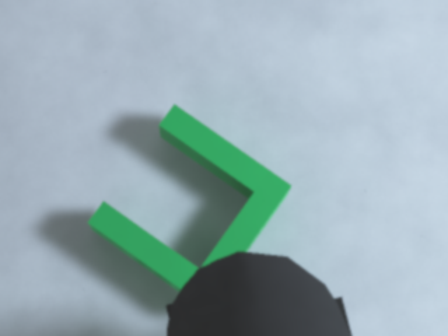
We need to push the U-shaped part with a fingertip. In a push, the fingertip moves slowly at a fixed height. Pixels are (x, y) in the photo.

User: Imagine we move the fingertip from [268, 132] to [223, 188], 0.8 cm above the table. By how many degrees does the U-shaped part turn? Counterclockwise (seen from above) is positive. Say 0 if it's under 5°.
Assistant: 0

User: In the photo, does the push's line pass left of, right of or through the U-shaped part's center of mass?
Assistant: Through it
